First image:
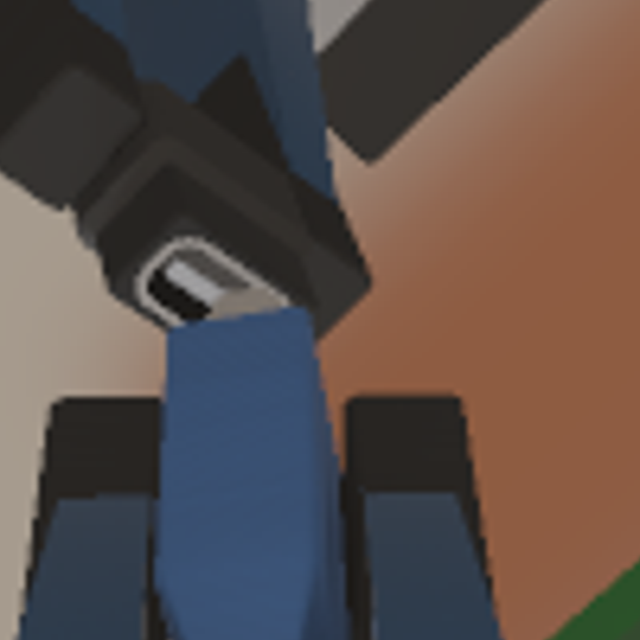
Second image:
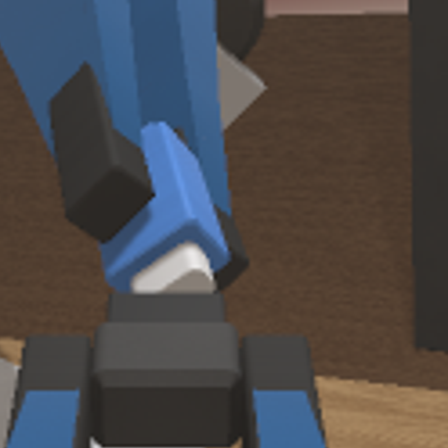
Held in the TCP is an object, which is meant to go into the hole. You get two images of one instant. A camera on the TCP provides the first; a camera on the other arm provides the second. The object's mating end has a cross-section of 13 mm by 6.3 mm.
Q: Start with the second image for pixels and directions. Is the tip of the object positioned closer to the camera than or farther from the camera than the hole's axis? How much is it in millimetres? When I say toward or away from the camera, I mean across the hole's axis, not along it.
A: 1.4 mm farther

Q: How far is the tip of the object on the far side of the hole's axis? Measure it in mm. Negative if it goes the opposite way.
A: +1.4

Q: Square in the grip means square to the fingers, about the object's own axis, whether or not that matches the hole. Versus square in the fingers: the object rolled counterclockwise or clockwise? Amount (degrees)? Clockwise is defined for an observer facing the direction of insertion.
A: 10° counterclockwise

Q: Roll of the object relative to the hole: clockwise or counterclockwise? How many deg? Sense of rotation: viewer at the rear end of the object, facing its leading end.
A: 37° clockwise

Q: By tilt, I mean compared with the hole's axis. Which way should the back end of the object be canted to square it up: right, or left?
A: It should be canted right.

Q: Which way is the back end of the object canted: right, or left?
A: It's canted left.

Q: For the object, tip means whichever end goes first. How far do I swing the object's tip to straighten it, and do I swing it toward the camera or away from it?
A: 5°, toward the camera

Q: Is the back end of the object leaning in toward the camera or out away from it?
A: toward

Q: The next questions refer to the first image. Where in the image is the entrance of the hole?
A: [215, 301]

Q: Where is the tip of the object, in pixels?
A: [255, 352]

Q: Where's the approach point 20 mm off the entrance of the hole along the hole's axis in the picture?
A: [255, 433]

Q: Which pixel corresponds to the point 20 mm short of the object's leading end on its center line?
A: [257, 490]

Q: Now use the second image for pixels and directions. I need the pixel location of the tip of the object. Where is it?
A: [176, 299]

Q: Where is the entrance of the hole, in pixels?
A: [166, 321]

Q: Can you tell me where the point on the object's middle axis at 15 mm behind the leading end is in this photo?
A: [161, 245]

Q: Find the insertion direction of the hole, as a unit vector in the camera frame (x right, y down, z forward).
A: [0.00, 0.58, -0.81]

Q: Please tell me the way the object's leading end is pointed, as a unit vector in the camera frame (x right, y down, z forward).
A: [0.15, 0.65, -0.75]

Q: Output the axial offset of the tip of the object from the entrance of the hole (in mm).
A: 8.5

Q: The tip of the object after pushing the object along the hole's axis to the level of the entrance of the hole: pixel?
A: [176, 328]

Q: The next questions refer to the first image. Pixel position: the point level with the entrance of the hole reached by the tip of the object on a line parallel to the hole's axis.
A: [238, 299]

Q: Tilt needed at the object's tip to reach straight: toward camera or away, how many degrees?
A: Toward, 4°

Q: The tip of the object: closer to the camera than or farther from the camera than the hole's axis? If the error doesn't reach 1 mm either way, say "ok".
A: ok

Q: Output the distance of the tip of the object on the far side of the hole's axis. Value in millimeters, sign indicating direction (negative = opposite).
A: +0.6

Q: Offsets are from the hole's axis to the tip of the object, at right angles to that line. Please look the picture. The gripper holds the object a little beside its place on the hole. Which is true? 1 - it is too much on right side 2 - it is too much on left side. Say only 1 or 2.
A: 1

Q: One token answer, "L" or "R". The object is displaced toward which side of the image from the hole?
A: R

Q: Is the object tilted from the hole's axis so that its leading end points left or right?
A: right
